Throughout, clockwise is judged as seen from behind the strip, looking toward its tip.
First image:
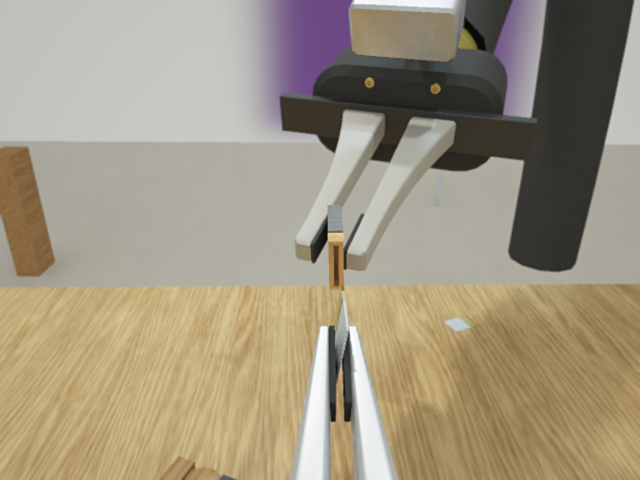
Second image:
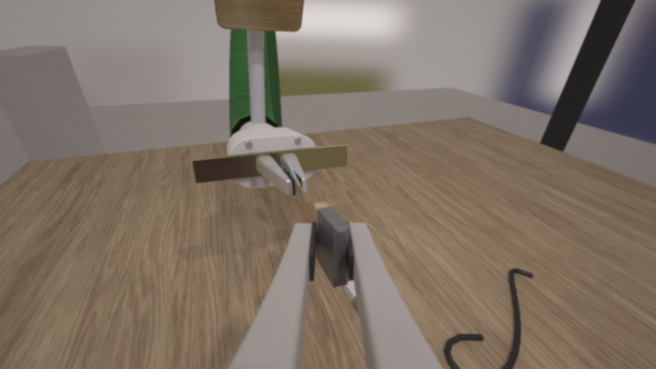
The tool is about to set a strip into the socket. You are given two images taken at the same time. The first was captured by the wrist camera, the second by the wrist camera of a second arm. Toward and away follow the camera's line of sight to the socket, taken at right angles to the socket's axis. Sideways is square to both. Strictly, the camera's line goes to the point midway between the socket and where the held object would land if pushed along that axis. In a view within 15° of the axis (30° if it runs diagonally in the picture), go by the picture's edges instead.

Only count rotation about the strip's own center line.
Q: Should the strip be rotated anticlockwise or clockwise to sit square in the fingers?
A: anticlockwise
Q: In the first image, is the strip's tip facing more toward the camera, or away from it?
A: away
